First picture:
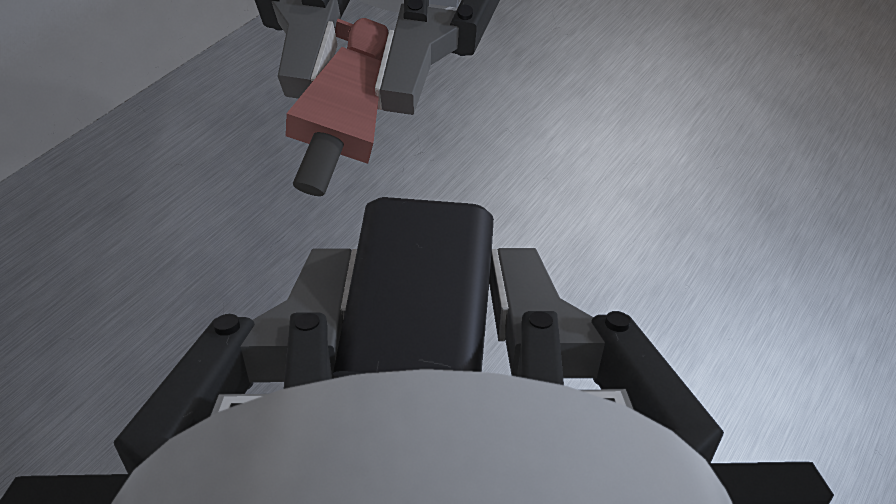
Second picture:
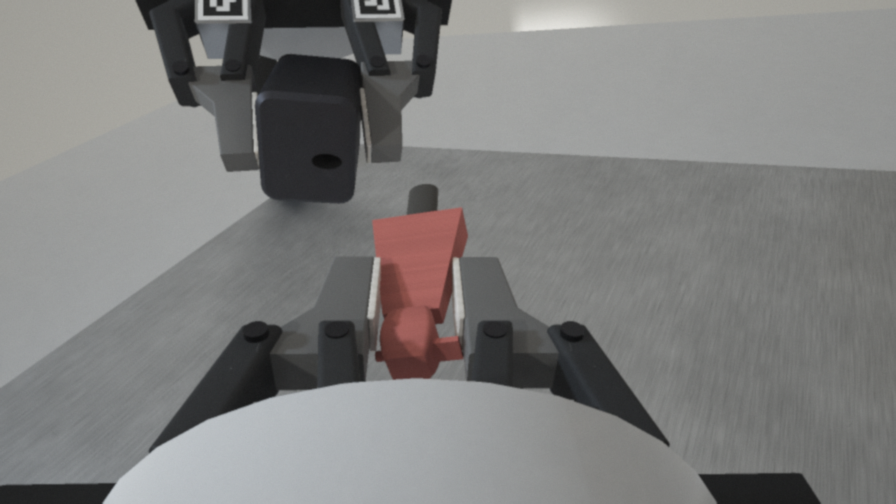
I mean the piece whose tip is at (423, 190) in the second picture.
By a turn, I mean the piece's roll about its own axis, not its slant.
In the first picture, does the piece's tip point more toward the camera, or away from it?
toward
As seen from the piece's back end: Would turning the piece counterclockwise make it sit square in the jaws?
no
